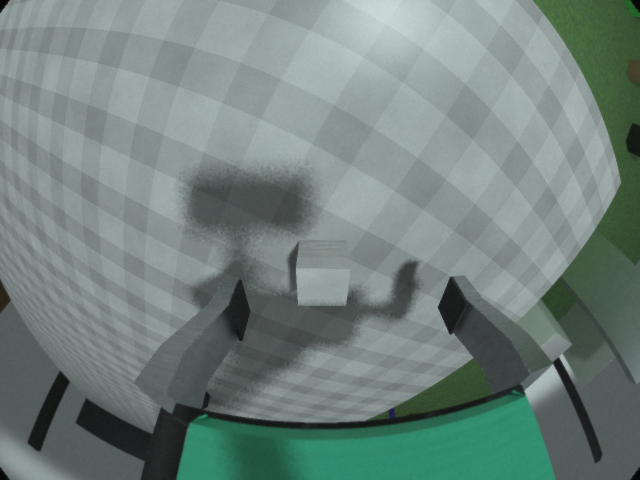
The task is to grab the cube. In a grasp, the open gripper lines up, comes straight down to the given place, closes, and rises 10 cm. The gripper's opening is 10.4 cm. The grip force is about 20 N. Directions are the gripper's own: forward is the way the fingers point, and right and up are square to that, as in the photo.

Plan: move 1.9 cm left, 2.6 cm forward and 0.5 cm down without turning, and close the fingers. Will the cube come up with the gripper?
Yes.

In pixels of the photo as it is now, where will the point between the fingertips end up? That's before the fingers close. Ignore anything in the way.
(312, 272)

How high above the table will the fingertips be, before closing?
1.4 cm

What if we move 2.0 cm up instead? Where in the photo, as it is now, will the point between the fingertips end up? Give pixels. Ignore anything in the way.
(352, 265)

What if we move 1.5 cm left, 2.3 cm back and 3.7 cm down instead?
(318, 373)

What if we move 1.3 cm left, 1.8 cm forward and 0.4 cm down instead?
(323, 280)

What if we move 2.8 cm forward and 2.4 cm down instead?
(342, 292)

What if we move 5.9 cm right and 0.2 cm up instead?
(454, 289)

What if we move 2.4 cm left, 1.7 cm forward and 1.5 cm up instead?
(302, 253)

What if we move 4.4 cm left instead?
(261, 296)
